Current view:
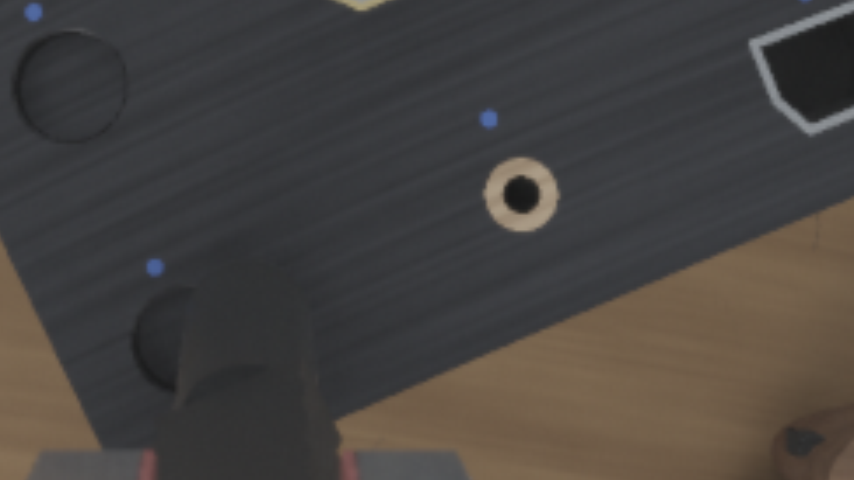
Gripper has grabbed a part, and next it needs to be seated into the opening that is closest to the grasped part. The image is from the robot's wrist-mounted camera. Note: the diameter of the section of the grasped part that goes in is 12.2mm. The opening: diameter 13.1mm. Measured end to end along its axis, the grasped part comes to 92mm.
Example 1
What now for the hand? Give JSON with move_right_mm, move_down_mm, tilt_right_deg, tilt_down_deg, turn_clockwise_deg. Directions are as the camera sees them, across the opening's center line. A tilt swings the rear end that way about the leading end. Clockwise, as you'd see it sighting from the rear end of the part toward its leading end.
{"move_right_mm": -6.9, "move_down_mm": 4.4, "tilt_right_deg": 0, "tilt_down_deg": -14, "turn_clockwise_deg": 0}
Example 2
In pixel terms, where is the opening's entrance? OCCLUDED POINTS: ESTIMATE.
(189, 341)
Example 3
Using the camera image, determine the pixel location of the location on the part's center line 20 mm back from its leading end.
(247, 366)
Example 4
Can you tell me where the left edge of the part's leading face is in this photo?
(198, 305)
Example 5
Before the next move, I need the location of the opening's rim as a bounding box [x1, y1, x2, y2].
[134, 286, 244, 395]
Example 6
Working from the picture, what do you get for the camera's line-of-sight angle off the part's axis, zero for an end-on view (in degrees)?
18.9
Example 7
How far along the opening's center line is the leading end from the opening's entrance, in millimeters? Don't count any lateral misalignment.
Unclear when looking along the axis: probably 0 to 8 mm. A look from the side would help.
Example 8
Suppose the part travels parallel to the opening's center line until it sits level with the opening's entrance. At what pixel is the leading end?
(247, 304)
